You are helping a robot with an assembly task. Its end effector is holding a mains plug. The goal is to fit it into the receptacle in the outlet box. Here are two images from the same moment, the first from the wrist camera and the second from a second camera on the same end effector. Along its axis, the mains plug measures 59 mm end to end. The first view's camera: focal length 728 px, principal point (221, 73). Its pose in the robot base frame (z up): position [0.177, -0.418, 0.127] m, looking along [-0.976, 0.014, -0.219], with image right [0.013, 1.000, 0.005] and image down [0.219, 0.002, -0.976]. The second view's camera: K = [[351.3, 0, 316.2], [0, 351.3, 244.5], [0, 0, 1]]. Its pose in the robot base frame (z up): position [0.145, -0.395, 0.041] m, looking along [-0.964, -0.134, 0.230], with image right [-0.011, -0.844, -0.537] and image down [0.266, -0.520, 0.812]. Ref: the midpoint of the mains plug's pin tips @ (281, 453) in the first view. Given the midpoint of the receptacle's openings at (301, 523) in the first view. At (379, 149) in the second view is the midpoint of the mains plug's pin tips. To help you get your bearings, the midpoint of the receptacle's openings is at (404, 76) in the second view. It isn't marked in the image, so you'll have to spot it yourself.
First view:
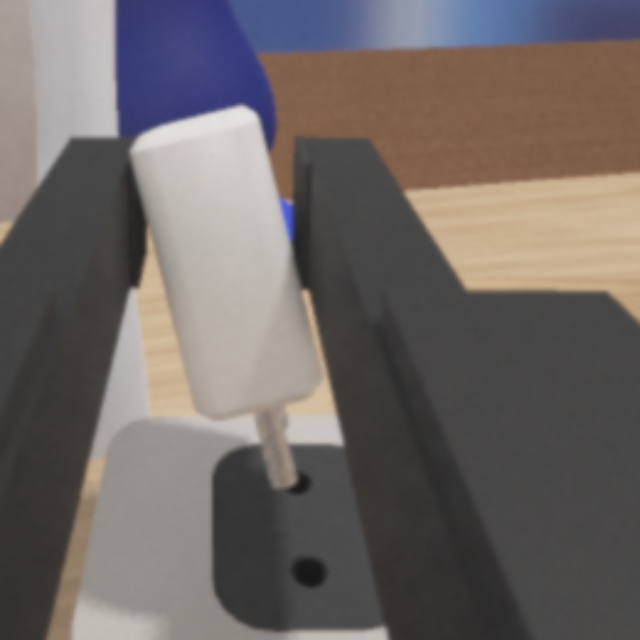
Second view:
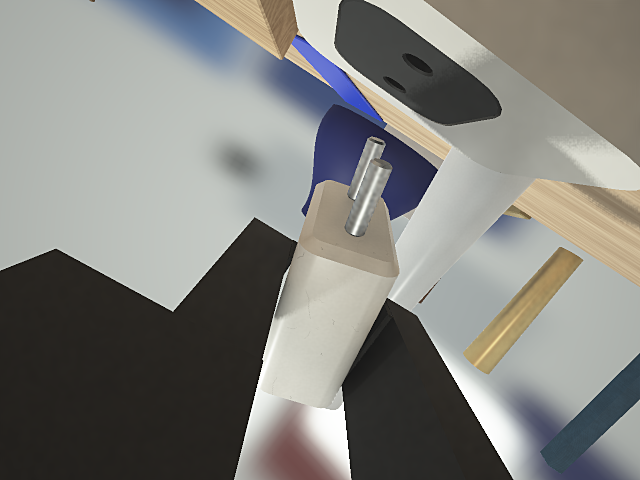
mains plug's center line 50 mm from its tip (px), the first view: (210, 171)
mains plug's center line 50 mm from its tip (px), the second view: (310, 323)

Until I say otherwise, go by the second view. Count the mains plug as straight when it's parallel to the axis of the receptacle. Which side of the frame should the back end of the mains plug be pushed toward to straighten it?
Left

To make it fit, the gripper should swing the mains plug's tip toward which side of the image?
Right
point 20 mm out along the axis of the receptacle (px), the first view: (305, 424)
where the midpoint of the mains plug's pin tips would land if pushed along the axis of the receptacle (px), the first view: (279, 520)
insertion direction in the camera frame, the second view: [0.54, -0.81, -0.23]
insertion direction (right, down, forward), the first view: [-0.01, 0.98, 0.22]
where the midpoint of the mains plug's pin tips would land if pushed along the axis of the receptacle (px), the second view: (420, 88)
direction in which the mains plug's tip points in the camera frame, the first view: [0.25, 0.97, -0.03]
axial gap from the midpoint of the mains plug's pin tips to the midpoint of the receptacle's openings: 13.7 mm

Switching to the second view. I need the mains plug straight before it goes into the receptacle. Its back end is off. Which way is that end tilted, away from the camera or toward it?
Away from the camera.

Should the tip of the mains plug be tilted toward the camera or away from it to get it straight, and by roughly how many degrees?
Away from the camera, 16°

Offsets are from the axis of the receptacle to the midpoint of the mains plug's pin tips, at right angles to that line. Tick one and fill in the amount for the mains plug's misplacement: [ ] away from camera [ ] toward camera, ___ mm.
Away from camera, 0.9 mm

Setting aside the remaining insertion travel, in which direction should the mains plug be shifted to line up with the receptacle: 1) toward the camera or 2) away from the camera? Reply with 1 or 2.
1

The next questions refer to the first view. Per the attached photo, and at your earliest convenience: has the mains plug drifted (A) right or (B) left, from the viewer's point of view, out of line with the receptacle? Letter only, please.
B

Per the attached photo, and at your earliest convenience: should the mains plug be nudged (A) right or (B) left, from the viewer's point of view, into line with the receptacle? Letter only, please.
A

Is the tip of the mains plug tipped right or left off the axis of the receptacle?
right

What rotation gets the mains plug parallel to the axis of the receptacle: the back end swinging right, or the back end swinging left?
right

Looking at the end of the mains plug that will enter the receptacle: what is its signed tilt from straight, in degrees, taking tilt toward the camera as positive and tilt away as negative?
13°
